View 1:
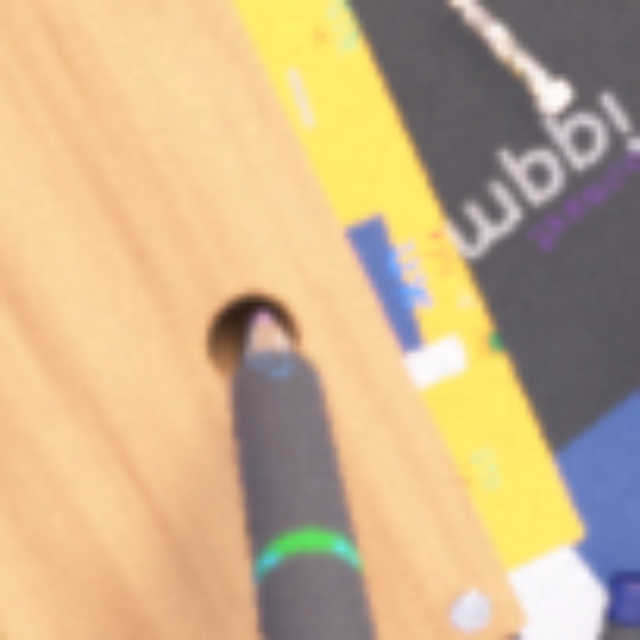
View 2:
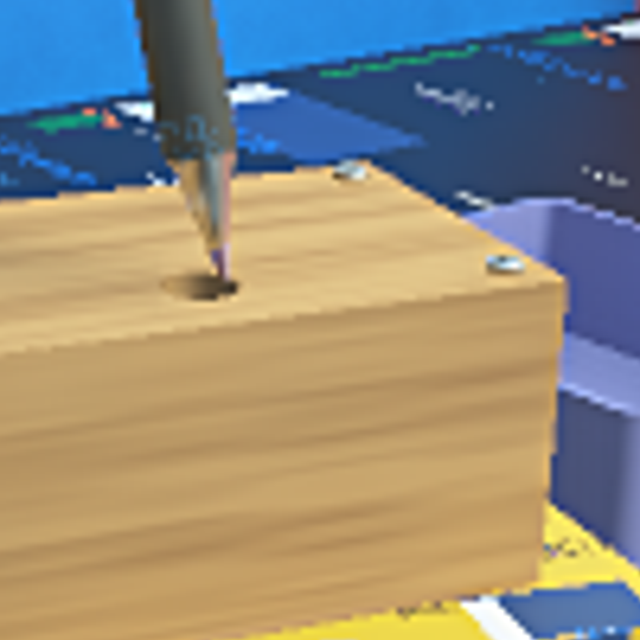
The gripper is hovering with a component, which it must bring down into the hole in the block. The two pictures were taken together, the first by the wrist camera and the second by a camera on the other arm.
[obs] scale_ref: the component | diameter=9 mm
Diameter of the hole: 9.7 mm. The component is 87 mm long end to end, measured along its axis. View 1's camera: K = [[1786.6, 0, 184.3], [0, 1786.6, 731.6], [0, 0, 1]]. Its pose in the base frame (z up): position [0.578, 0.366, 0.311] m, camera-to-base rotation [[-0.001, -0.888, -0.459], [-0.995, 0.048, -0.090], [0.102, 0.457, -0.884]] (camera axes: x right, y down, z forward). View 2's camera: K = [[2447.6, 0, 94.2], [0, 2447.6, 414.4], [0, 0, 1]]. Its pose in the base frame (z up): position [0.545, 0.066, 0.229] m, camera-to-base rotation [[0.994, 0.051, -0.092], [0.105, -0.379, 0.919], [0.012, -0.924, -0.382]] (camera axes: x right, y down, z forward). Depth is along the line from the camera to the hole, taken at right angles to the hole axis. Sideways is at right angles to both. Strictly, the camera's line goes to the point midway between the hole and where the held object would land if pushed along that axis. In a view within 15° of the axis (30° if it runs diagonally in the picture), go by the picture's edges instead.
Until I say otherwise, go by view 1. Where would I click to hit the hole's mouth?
(252, 340)
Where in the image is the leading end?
(262, 316)
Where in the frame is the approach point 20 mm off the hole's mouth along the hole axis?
(282, 397)
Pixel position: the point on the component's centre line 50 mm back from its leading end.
(313, 606)
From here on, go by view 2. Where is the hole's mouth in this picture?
(199, 286)
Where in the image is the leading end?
(223, 276)
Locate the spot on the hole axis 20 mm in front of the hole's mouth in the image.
(204, 122)
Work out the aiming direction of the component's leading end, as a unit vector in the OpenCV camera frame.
[0.19, 0.93, 0.30]
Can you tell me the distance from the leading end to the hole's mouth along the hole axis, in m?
0.002 m
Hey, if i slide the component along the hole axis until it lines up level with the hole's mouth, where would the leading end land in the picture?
(222, 289)
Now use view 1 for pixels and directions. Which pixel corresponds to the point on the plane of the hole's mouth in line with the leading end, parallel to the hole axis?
(260, 312)
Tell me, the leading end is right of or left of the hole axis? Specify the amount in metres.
right, 0.002 m
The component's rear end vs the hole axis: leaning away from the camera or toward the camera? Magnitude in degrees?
away, 9 deg
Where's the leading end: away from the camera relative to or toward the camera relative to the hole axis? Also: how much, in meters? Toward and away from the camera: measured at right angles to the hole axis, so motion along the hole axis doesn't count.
toward, 0.002 m
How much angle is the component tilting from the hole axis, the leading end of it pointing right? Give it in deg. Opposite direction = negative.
9
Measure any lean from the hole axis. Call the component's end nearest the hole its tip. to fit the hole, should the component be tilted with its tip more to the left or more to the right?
left
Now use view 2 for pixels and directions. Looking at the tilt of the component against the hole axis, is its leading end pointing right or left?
right
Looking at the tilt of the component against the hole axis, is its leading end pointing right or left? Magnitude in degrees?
right, 12 deg
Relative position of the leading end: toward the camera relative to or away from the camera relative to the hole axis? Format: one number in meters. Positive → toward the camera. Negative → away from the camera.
0.001
